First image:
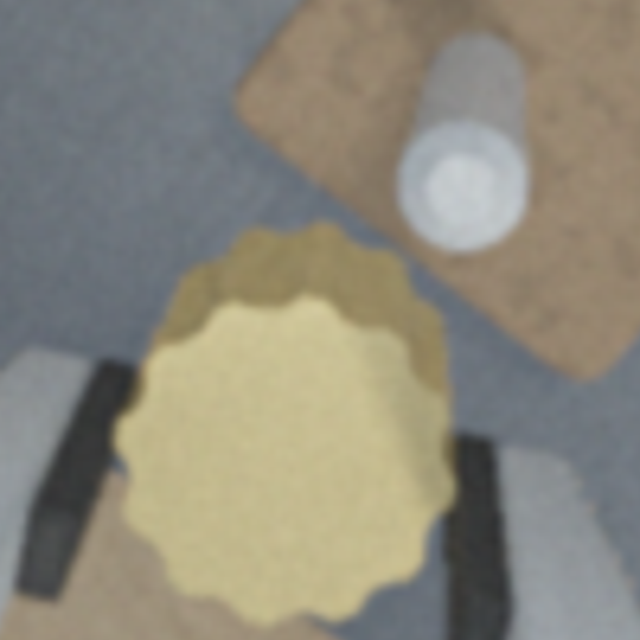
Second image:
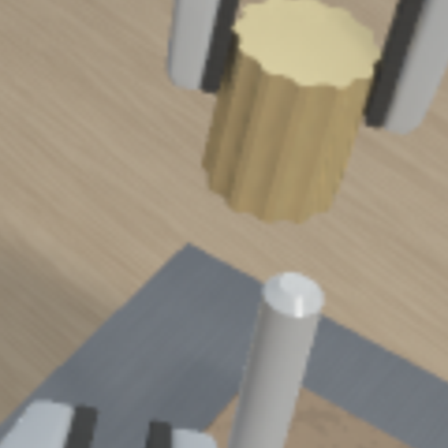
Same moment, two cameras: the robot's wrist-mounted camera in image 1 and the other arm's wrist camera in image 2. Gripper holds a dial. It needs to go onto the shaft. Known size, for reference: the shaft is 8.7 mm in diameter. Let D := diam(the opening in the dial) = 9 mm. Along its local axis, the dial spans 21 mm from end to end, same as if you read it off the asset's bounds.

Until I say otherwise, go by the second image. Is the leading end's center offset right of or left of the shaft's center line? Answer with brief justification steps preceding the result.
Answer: Leading end at (270, 176), shaft at (296, 284)
Gap along the axis ≈ 25.3 mm
Pushed straight on, it lands at (239, 316)
Its miss has a component of 47.6 px left
Scale that way ≈ 7.15 px/mm
Offset = 47.6 / 7.15 = 6.7 mm
=> Left
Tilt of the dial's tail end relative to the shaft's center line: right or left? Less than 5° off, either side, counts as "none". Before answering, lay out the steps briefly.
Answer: Leading end at (270, 176)
20 mm back along its center line: (305, 47)
If it were straight, that would be at (298, 46)
The difference has a component of 7.2 px right
At about 8.57 px/mm, that's 7.2 / 8.57 = 0.8 mm
Its tail end leans asin(0.8 / 20) = 2° that way, so its leading end points left
=> none
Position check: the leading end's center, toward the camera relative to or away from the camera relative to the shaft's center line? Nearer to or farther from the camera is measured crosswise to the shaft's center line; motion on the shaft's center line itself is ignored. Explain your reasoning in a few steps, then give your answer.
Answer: Leading end at (270, 176), shaft at (296, 284)
Gap along the axis ≈ 25.3 mm
Pushed straight on, it lands at (239, 316)
Its miss has a component of 43.4 px toward the camera
Scale that way ≈ 4.95 px/mm
Offset = 43.4 / 4.95 = 8.8 mm
=> Toward
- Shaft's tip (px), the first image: (462, 190)
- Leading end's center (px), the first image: (301, 367)
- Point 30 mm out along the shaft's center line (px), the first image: (450, 276)
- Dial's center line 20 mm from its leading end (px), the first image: (286, 458)
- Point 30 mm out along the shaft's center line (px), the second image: (338, 118)
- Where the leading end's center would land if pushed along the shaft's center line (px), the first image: (330, 283)
